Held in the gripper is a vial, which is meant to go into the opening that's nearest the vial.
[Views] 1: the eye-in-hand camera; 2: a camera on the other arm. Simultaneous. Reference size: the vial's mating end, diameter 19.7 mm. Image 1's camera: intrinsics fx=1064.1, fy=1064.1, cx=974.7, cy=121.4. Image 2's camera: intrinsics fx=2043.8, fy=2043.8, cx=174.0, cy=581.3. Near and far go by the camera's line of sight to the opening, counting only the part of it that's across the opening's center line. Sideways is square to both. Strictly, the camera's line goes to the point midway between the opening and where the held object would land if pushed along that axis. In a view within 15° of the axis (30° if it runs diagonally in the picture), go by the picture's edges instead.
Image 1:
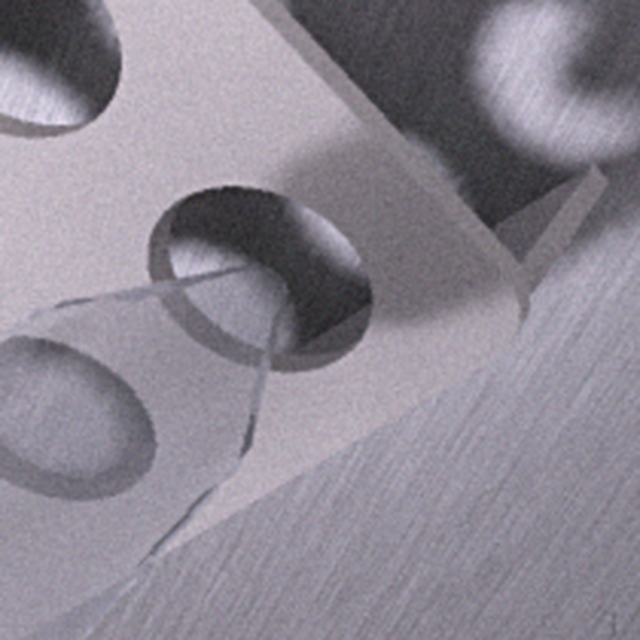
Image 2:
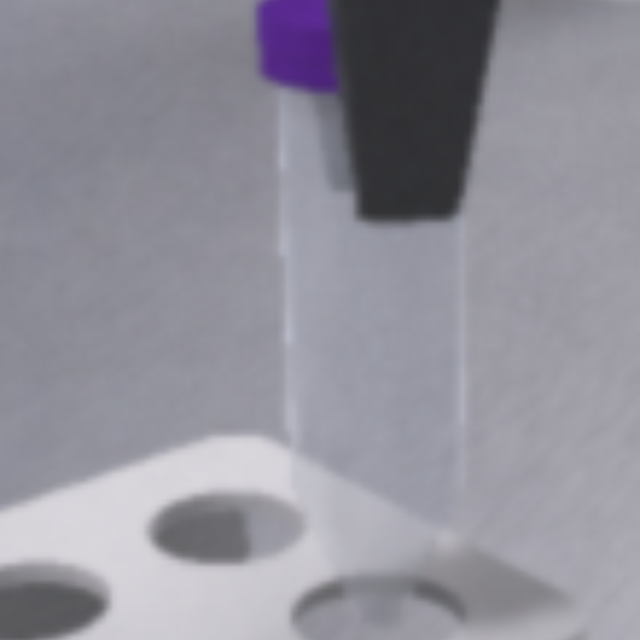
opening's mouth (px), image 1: (261, 283)
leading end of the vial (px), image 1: (260, 285)
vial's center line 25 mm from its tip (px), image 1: (58, 463)
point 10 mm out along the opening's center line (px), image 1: (192, 343)
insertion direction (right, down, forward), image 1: [-0.01, -0.39, 0.92]
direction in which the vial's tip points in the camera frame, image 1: [-0.01, -0.39, 0.92]
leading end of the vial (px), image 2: (378, 614)
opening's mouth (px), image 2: (378, 615)
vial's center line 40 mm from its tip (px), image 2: (374, 298)
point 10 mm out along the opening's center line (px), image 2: (377, 540)
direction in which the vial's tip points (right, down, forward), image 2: [0.06, 0.88, 0.48]
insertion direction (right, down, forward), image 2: [0.06, 0.87, 0.48]
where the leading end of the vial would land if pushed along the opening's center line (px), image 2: (378, 615)
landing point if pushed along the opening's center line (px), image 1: (261, 285)
